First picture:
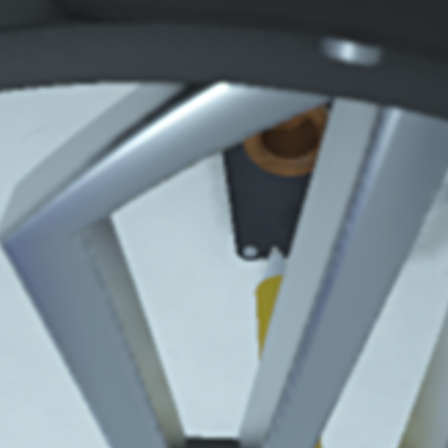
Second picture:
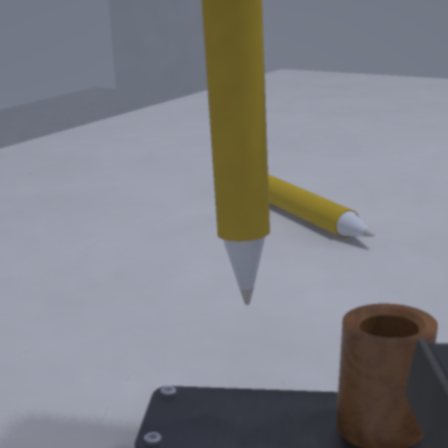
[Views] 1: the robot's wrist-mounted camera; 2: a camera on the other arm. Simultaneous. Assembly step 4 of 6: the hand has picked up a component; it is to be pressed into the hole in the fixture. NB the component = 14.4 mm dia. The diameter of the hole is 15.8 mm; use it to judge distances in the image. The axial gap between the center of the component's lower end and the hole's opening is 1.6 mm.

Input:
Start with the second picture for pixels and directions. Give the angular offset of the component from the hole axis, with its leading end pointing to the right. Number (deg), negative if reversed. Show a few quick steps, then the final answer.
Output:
Leading end at [247, 304]
50 mm back along its center line: [238, 121]
If it were straight, that would be at [246, 122]
The difference has a component of 8.7 px to the left
At about 3.95 px/mm, that's 8.7 / 3.95 = 2.2 mm
Its back end leans asin(2.2 / 50) = 3° that way, so its leading end points to the right
So: 3
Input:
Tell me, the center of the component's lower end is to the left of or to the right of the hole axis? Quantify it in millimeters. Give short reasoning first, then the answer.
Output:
Leading end at [247, 304], hole at [389, 322]
Gap along the axis ≈ 1.6 mm
Pushed straight in, it lands at [247, 309]
Its miss has a component of 142.5 px to the left
Scale that way ≈ 3.66 px/mm
Offset = 142.5 / 3.66 = 38.9 mm
So: Left, 38.9 mm
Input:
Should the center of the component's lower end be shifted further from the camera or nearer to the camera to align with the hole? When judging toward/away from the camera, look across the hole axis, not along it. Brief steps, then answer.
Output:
The second picture: leading end at [247, 304], hole at [389, 322]
The first picture: leading end at [275, 249], hole at [290, 138]
Let g be the gap along the axis, d the offset away from the second picture's camera, and s the offset to the right in the second picture
s ≈ -39.0 mm
In the second picture it looks 2.3 mm out along the axis: 0.9 g + 0.43 d + 0.04 s = 2.3
In the first picture it looks -13.3 mm across the axis (right is positive): -0.98 d + 0.19 s = -13.3
Solving: g = 1.4 mm, d = 6.0 mm
So: Nearer
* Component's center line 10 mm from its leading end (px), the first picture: [277, 269]
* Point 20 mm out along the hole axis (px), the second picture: [396, 252]
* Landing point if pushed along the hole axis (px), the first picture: [274, 246]
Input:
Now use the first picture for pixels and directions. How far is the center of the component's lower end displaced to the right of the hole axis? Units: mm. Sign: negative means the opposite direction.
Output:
-10.9
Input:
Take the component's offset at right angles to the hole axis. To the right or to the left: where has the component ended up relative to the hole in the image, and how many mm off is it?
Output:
To the left, 10.9 mm
